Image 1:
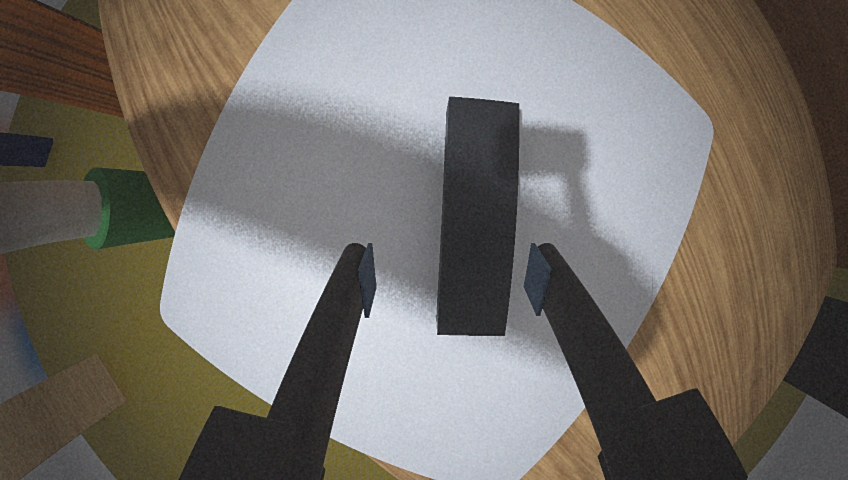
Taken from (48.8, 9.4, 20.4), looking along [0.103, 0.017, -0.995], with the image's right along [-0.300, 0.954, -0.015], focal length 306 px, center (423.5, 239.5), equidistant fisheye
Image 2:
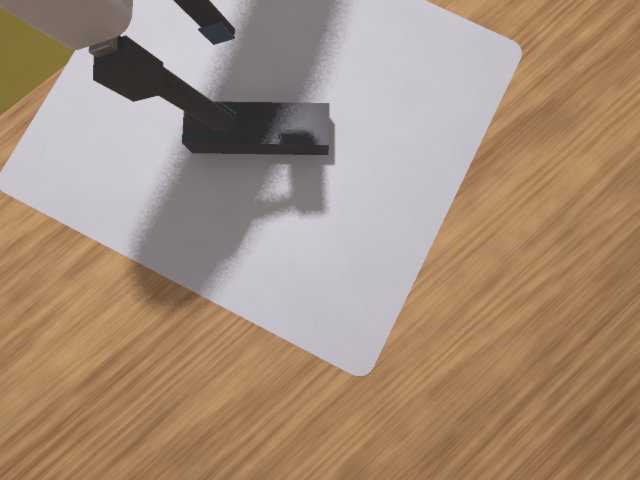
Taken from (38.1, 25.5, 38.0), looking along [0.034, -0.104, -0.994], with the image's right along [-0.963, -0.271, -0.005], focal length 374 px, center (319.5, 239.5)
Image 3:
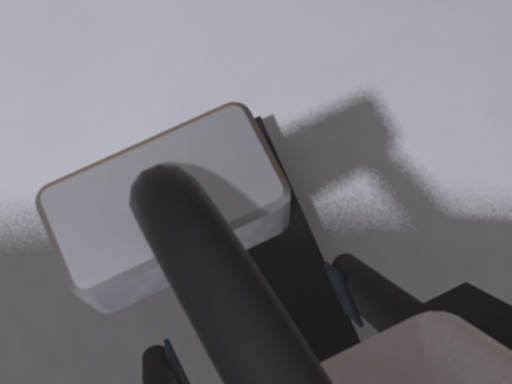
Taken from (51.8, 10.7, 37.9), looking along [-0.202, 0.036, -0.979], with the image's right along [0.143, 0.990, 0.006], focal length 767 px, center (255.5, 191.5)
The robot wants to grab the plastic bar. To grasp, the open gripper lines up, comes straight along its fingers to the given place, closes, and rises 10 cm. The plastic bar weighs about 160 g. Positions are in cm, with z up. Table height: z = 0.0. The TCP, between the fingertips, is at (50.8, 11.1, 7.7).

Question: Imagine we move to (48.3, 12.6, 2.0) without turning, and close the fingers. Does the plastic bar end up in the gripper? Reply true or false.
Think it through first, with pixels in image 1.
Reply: Open fingertips: (427, 216) and (532, 217)
Their height above the table: 2.0 cm
Way in: clear.
The fingers overlap it by 1.5 cm from their tips.
Width at the pads: 4.3 cm
Once gripped, the pads press on it head-on.
Weight: about 160 g
Center of mass: (476, 217)
The pads can hold that.
Answer: true
